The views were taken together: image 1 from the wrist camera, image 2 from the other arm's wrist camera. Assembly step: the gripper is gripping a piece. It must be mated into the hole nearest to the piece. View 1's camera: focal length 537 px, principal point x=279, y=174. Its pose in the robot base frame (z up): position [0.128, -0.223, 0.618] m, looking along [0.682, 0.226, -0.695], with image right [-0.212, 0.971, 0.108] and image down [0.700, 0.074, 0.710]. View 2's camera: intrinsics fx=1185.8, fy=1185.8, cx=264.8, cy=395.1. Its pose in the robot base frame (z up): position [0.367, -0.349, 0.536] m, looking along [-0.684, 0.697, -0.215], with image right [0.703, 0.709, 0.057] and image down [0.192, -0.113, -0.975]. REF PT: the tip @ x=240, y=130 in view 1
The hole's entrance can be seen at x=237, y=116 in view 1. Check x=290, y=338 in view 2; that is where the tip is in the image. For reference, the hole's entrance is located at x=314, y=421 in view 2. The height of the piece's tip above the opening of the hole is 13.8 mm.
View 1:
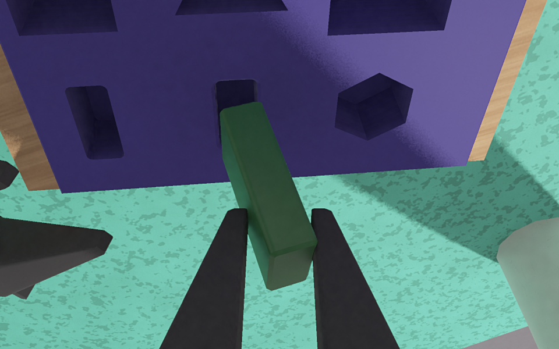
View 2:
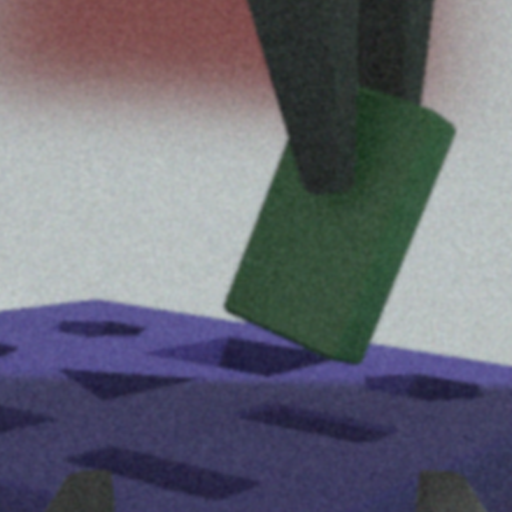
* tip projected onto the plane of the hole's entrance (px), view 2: x=285, y=415
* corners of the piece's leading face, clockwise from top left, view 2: x=224, y=311, x=252, y=318, x=356, y=366, x=331, y=361
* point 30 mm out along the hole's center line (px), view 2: x=325, y=250
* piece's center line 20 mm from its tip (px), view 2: x=332, y=231
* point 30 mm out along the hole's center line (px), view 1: x=243, y=186
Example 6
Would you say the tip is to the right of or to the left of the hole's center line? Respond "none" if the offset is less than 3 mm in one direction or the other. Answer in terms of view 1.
none
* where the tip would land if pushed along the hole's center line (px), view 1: x=237, y=100
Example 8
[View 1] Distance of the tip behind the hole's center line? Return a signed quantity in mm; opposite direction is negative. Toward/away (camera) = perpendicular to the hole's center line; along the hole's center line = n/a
-6
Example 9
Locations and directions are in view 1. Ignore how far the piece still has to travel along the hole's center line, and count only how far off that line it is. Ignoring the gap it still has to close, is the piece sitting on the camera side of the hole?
Yes
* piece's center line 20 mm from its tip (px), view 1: x=261, y=188
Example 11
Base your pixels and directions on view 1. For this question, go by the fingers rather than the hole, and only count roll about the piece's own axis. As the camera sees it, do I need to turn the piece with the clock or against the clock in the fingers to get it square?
against
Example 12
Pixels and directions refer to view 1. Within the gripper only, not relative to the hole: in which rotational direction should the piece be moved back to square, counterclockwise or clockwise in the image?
Counterclockwise
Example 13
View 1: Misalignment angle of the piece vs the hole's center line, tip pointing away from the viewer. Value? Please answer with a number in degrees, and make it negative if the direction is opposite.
-14
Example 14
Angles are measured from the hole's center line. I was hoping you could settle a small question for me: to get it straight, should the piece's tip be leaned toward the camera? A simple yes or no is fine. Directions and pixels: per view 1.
No
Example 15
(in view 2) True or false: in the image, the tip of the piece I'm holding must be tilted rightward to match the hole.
True
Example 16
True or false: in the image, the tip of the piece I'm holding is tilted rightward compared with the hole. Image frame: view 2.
False
